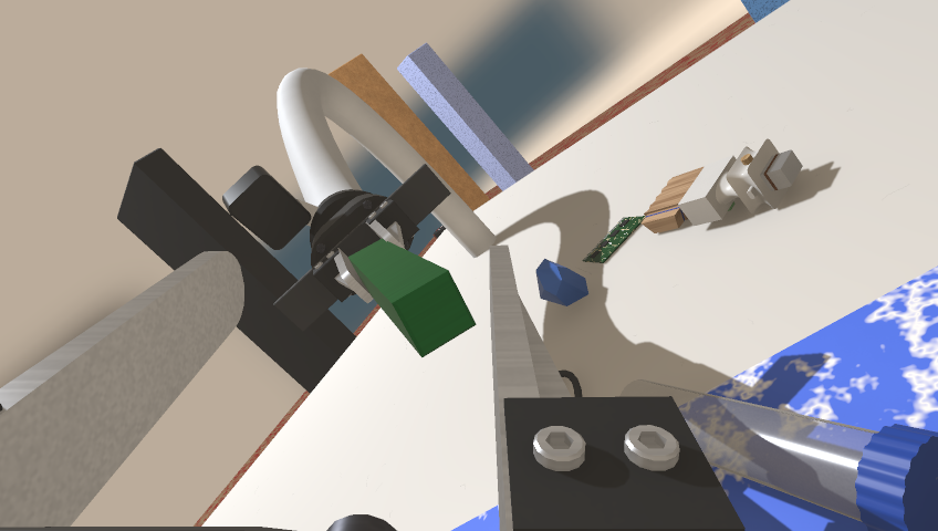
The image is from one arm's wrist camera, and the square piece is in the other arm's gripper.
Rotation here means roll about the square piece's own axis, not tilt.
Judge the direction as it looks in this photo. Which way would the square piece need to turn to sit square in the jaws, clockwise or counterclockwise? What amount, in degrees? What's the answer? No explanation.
counterclockwise, 15 degrees
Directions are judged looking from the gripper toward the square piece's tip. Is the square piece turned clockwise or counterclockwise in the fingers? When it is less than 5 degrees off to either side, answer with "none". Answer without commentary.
counterclockwise
